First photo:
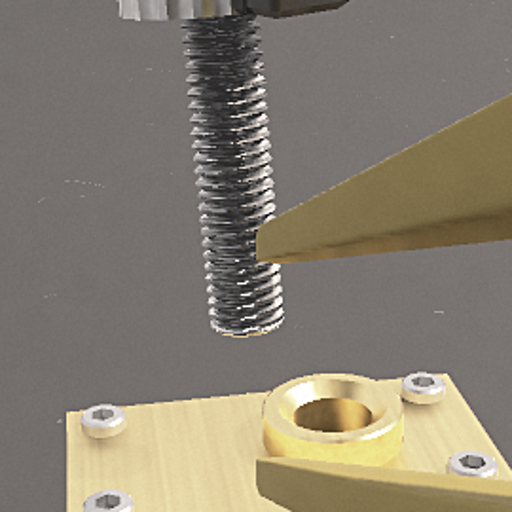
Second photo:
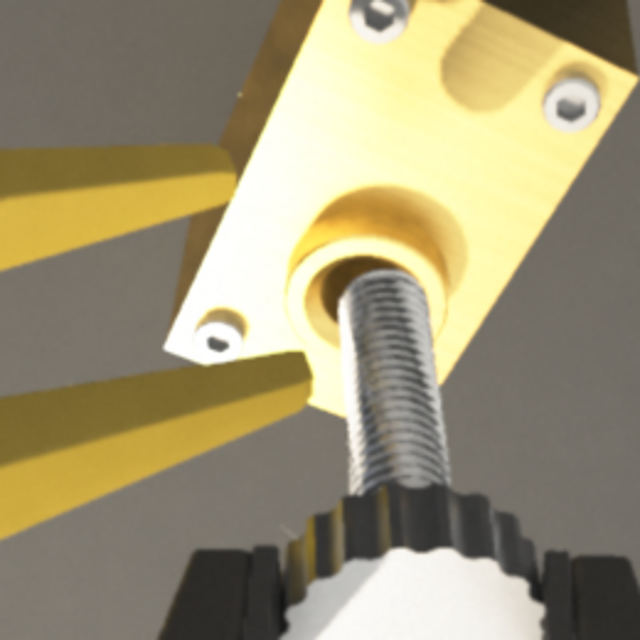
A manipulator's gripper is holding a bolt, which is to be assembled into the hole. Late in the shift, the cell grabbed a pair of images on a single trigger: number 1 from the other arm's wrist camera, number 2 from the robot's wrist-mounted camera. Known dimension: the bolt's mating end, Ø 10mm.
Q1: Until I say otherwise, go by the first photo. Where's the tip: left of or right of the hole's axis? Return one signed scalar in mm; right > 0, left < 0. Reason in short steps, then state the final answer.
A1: Tip at (247, 323), hole at (332, 404)
Gap along the axis ≈ 15.1 mm
Pushed straight in, it lands at (251, 422)
Its miss has a component of 81.4 px left
Scale that way ≈ 7.13 px/mm
Offset = 81.4 / 7.13 = 11.4 mm
=> -11.4
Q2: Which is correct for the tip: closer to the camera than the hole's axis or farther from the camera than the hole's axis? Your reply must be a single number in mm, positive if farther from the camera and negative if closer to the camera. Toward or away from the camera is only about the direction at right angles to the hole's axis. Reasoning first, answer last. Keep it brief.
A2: The first photo: tip at (247, 323), hole at (332, 404)
The second photo: tip at (384, 303), hole at (366, 306)
Let g be the gap along the axis, d the offset away from the first photo's camera, and s the offset to the right in the first photo
s ≈ -11.4 mm
In the first photo it looks 10.8 mm out along the axis: 0.87 g + 0.48 d + 0.02 s = 10.8
In the second photo it looks 2.0 mm across the axis (right is positive): 0.85 d - 0.52 s = 2.0
Solving: g = 15.2 mm, d = -4.6 mm
=> -4.6
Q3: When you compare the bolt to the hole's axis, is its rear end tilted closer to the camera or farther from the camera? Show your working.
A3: If it were straight, the bolt would be seen about 65° from end-on
It's seen about 69° from end-on
Its rear end leans 69 - 65 = 4° farther from the camera, so its tip points closer to the camera
=> Farther
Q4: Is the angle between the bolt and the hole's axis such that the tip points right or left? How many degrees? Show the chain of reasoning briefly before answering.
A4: Tip at (247, 323)
30 mm back along its center line: (227, 96)
If it were straight, that would be at (238, 99)
The difference has a component of 11.9 px left
At about 8.18 px/mm, that's 11.9 / 8.18 = 1.5 mm
Its rear end leans asin(1.5 / 30) = 3° that way, so its tip points right
=> Right, 3°
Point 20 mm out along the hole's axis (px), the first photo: (332, 274)
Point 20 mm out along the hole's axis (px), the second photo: (359, 415)
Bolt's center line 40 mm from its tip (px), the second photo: (408, 570)
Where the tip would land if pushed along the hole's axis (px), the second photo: (388, 223)
